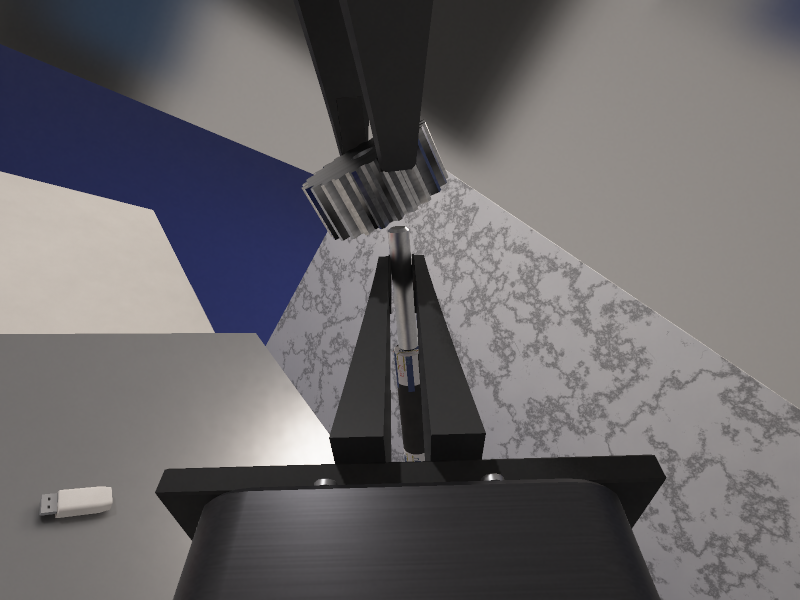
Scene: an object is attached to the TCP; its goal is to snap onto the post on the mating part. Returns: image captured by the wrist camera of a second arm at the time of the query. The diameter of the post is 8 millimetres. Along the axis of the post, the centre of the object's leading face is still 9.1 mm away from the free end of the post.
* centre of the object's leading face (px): [387, 204]
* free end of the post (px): [398, 227]
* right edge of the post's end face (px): [405, 226]
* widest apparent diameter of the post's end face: 15 px
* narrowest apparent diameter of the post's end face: 3 px
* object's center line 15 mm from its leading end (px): [368, 165]
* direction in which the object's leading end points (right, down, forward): [0.44, 0.78, 0.45]
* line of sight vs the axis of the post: 78°
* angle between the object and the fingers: 23°
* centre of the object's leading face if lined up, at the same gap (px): [395, 202]
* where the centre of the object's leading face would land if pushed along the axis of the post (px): [390, 229]
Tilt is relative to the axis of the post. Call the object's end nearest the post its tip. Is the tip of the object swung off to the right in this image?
Yes.
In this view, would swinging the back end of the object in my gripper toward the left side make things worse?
Yes
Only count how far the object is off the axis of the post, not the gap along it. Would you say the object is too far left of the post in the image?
Yes
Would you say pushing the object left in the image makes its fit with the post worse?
Yes
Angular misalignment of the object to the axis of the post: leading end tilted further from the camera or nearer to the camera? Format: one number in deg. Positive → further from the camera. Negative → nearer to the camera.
8
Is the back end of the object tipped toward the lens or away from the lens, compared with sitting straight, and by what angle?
Toward the lens, 8°
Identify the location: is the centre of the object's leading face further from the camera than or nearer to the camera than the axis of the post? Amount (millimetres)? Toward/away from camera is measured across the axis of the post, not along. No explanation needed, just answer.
nearer, 1.8 mm
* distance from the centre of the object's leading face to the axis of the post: 3.5 mm
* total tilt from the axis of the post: 23°
